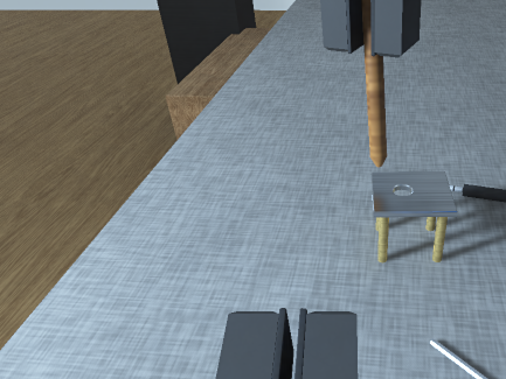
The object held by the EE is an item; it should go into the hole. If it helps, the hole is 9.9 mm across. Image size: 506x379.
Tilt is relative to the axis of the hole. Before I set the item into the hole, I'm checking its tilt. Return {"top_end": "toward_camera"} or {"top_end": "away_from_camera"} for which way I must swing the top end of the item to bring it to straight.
{"top_end": "toward_camera"}
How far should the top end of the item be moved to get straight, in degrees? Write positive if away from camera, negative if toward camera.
-11°
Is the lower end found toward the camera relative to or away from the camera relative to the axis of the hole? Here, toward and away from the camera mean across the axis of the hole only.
away
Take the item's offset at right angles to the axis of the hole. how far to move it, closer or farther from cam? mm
closer, 7.5 mm
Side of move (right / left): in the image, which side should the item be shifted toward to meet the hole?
Right
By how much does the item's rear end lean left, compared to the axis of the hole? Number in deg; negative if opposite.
+4
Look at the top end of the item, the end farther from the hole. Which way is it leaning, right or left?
Left
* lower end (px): (379, 166)
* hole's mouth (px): (402, 190)
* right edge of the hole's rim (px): (412, 190)
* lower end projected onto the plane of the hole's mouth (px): (378, 181)
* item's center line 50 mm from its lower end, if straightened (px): (381, 68)
